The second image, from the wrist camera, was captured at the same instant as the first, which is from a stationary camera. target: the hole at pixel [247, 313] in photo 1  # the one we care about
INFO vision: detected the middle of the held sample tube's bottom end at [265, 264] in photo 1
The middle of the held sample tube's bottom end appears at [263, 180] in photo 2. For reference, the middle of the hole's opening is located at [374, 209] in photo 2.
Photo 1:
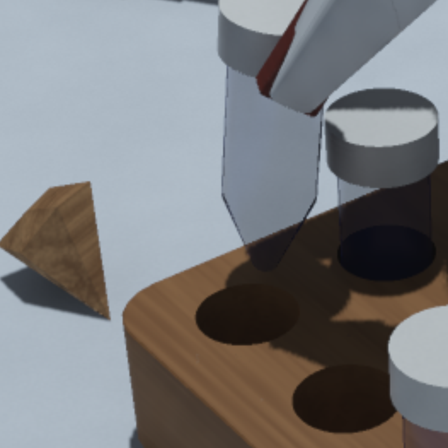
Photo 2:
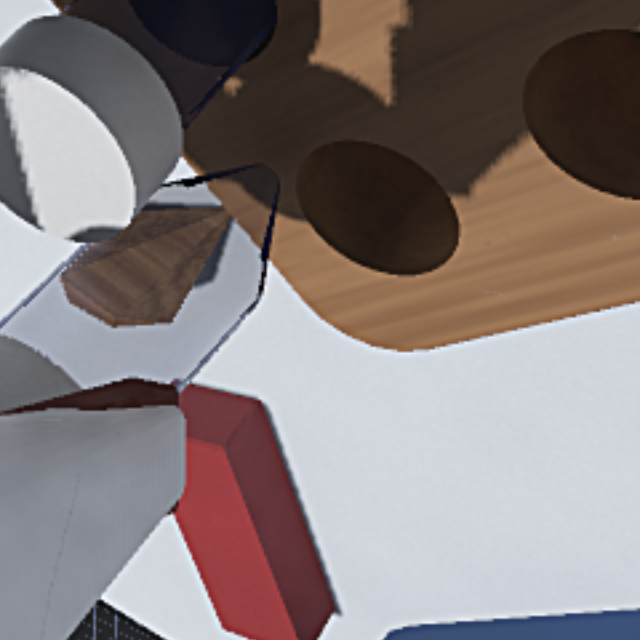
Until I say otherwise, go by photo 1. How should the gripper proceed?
Tilt the held sample tube's rear end 7 degrees to the left, pivoting on its tip. Shift the held sample tube 4 mm to the left and 11 mm nearer to the camera. Then slide it straight in.

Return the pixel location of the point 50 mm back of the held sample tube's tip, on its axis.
[279, 16]

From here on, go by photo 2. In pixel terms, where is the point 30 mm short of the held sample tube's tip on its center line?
[110, 337]

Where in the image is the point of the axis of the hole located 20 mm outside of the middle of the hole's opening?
[289, 333]

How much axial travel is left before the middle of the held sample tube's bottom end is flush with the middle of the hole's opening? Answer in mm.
2 mm

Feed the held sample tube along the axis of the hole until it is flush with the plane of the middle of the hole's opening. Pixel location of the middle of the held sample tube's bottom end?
[272, 168]

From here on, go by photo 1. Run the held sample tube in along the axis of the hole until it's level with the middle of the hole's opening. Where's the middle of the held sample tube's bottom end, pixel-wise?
[265, 274]
